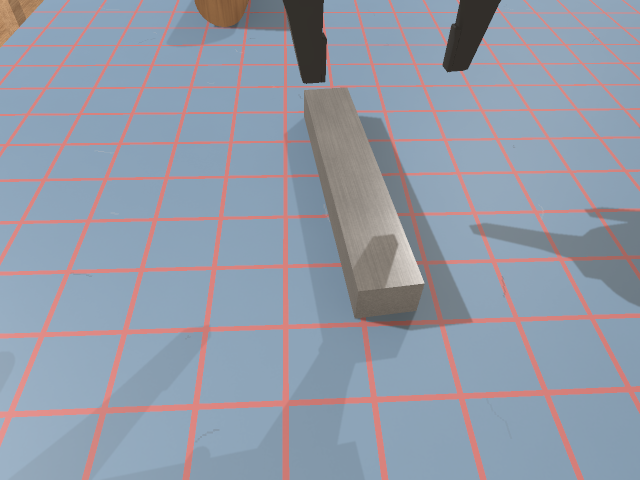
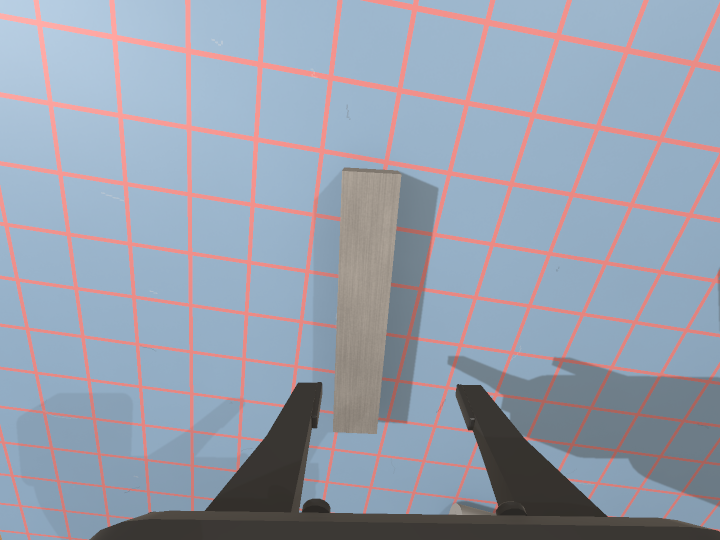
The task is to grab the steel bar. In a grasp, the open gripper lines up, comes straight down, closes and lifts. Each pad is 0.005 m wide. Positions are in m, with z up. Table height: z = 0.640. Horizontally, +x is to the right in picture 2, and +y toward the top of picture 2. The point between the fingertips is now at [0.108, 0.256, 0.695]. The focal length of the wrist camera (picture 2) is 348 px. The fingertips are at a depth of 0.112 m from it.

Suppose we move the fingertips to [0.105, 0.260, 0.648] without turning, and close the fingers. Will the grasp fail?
No.

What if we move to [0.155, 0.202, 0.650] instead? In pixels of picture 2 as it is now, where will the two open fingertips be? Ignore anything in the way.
[429, 414] and [516, 416]

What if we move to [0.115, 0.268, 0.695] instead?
[343, 356] and [482, 358]
